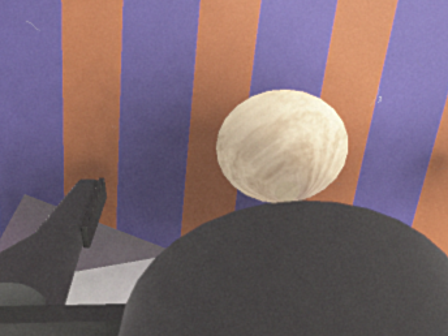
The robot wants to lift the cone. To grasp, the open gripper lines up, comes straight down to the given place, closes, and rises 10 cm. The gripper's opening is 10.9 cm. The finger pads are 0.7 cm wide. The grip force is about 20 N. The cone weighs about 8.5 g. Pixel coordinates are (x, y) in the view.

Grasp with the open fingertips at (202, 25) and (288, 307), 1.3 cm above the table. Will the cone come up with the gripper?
No
